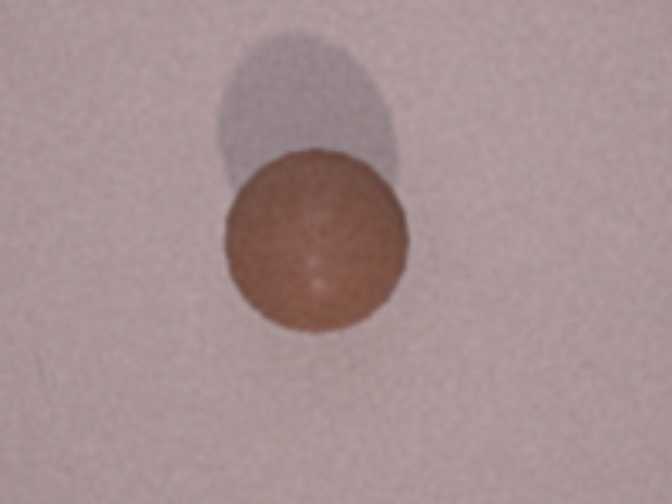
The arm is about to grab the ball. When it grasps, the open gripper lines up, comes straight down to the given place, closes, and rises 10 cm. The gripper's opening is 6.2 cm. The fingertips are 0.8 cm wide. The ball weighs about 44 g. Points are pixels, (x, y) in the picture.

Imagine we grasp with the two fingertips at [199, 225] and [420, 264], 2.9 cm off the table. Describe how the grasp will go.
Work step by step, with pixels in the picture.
Way in: clear.
The fingers overlap it by 2.3 cm from their tips.
Width at the pads: 5.0 cm
Once gripped, the pads press on it about 10° from head-on.
Weight: about 44 g
Center of mass: [317, 241], 0.0 cm horizontally from the middle of where it's gripped
The pads can hold that.
Answer: It's held firmly, and lifts cleanly.
